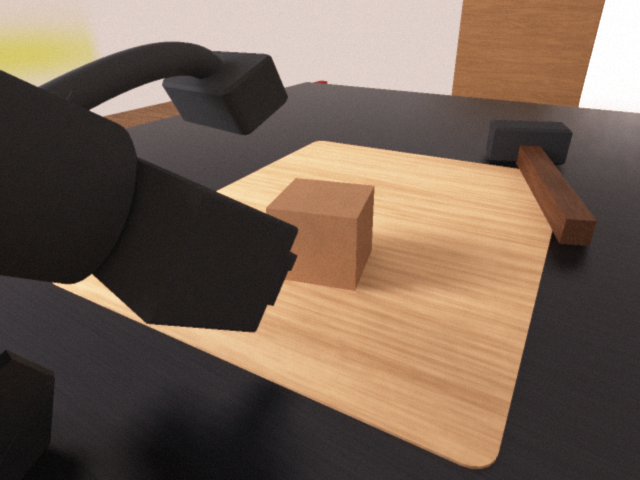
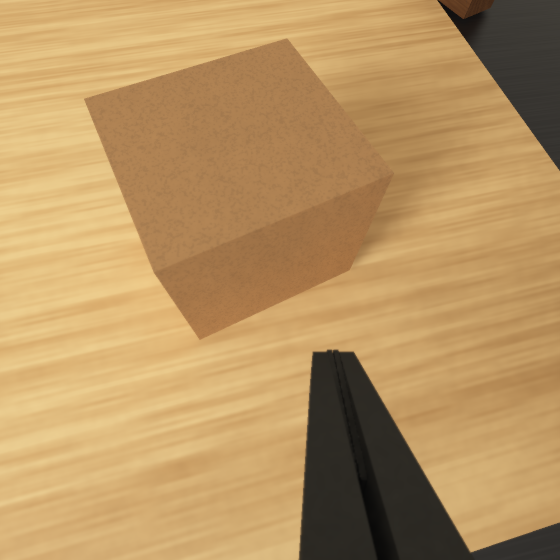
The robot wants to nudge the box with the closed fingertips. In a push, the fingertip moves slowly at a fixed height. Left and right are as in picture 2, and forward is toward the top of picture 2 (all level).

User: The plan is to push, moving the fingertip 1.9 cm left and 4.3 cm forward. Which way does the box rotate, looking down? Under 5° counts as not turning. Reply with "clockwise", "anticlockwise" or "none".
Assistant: none

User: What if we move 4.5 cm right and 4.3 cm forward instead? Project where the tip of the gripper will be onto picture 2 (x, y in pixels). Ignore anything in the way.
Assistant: (475, 219)

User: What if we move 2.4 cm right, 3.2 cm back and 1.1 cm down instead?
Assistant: (433, 512)
